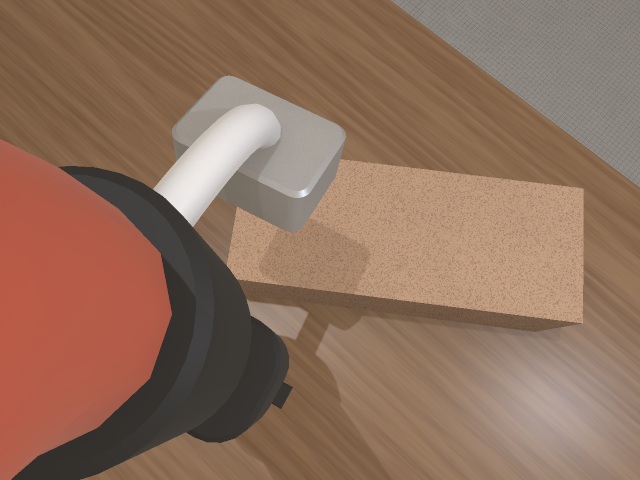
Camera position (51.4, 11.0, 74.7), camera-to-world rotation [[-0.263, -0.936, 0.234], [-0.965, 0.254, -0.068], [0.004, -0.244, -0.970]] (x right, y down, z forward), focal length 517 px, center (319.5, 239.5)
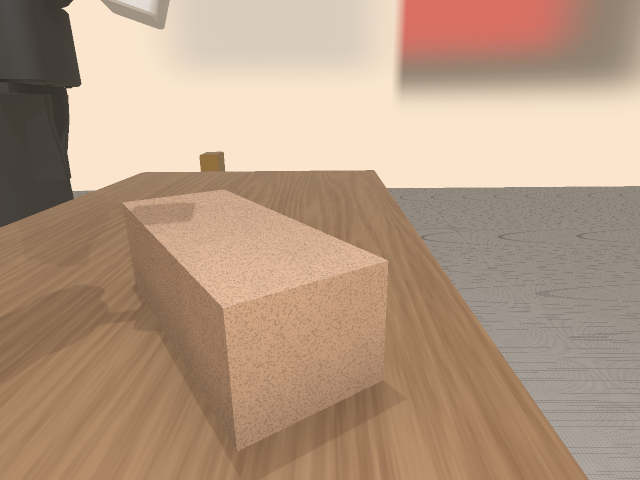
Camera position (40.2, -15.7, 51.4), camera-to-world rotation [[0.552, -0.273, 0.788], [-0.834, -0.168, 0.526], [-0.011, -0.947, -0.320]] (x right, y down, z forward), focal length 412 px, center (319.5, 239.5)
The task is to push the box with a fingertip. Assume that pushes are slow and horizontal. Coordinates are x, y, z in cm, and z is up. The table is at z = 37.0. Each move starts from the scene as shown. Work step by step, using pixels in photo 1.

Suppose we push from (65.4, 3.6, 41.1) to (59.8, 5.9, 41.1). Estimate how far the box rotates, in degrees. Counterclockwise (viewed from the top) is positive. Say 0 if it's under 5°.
Center of mass: (399, 245)
Path: (366, 142) to (357, 225)
Looking along the push, its line passes 3.0 cm right of the center of mass.
Pushing on the right turns it counterclockwise.
Answer: 19

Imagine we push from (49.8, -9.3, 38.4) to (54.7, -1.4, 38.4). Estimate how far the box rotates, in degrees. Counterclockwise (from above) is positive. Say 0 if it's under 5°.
Center of mass: (399, 245)
Path: (602, 313) to (473, 276)
Looking along the push, its line passes 0.1 cm left of the center of mass.
That leaves almost no lever to turn it.
Answer: 0
